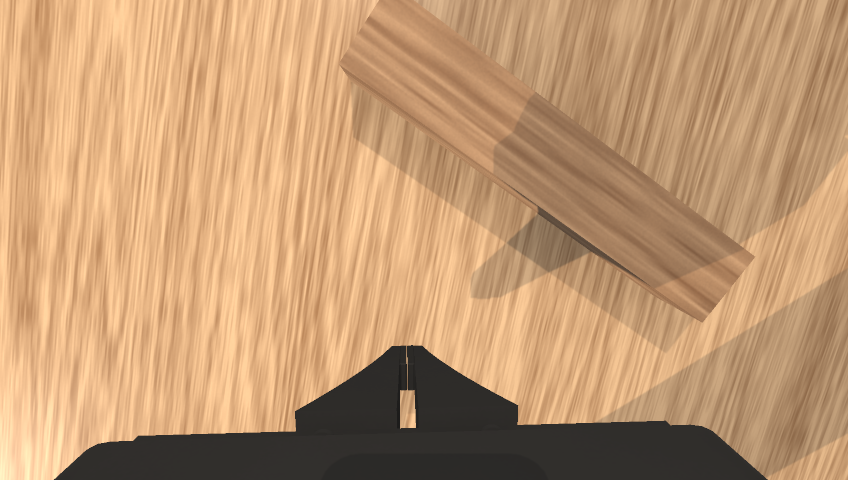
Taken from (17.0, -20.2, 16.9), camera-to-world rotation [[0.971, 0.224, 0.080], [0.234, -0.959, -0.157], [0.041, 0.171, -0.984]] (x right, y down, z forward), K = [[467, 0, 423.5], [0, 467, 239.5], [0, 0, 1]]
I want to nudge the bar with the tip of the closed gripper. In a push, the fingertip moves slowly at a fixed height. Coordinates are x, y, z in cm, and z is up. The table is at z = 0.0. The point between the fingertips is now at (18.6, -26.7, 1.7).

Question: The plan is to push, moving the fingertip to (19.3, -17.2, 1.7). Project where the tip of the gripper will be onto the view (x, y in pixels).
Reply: (499, 82)

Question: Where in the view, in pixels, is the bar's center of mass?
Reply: (543, 164)

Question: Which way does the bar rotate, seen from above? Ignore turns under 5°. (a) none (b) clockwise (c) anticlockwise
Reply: b
